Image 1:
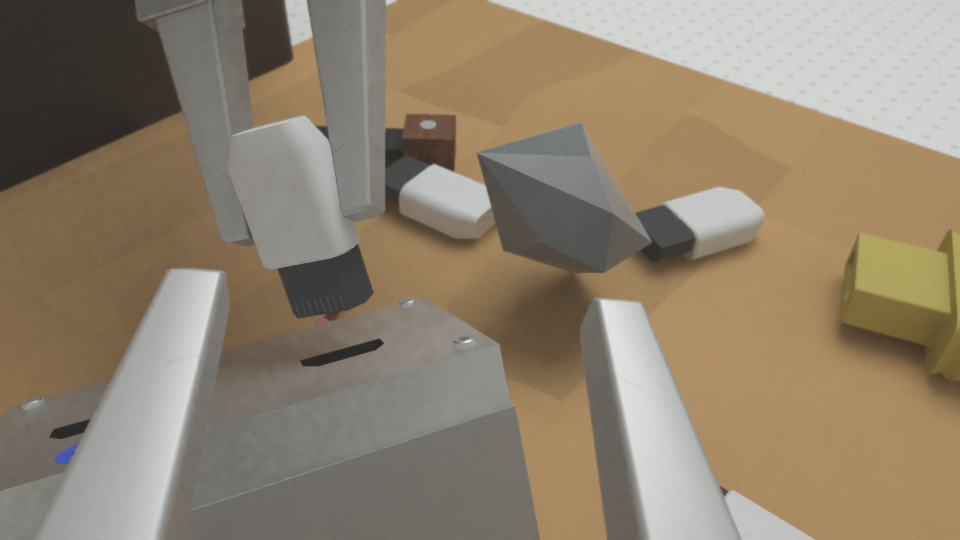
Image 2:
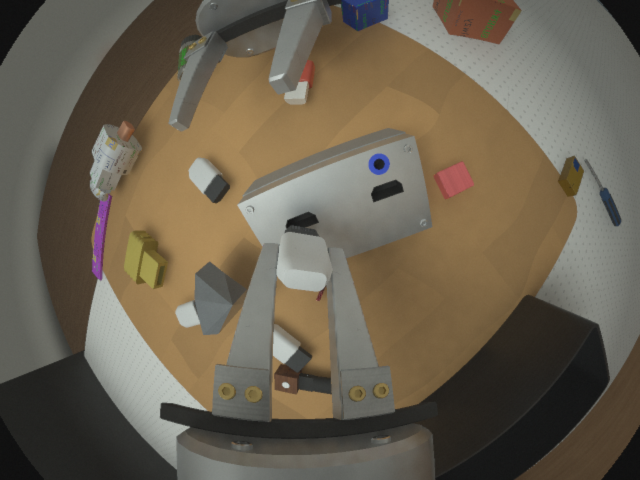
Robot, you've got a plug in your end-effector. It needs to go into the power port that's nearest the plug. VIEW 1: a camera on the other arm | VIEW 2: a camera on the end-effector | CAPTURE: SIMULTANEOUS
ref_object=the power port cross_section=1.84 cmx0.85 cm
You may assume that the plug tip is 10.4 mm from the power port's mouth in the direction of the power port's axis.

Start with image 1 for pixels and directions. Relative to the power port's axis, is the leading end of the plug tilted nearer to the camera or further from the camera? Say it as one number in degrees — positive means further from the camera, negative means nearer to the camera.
4
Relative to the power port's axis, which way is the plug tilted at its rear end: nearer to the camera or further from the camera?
Nearer
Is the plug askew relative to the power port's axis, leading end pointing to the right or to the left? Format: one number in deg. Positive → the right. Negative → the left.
5
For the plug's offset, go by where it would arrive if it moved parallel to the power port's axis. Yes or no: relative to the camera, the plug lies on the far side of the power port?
Yes
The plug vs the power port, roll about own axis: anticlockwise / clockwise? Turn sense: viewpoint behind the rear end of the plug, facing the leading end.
Clockwise
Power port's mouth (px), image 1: (343, 353)
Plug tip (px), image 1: (330, 307)
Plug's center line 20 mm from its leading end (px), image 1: (301, 221)
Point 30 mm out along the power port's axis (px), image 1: (312, 220)
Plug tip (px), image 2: (301, 234)
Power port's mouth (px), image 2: (300, 222)
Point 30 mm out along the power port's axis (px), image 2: (297, 252)
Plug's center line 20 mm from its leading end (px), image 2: (303, 253)
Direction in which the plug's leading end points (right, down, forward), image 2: [-0.11, -0.43, 0.89]
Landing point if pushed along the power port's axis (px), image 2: (302, 225)
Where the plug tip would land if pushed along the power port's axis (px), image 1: (341, 351)
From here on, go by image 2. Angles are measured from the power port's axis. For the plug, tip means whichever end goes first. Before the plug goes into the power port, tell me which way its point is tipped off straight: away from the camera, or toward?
Away
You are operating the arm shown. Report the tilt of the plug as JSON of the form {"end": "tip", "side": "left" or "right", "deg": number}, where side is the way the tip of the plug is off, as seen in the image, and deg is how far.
{"end": "tip", "side": "left", "deg": 3}
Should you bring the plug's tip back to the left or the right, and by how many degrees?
The right, 3°
